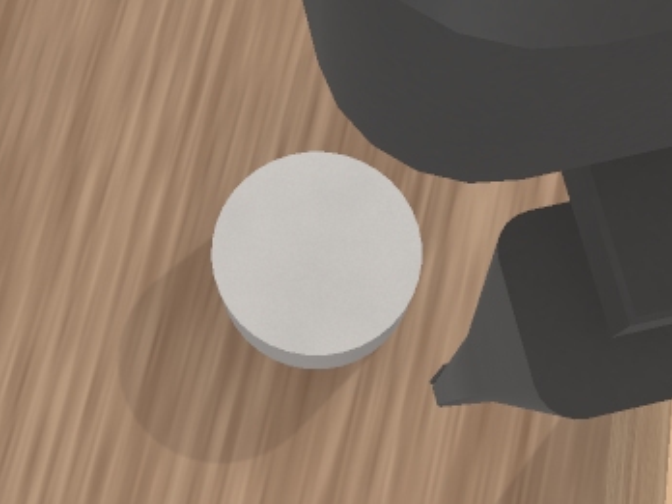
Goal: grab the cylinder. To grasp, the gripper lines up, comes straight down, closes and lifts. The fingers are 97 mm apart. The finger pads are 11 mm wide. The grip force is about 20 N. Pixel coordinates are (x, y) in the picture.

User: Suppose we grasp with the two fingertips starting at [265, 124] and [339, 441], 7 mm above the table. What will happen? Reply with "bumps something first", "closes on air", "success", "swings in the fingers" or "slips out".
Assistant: success
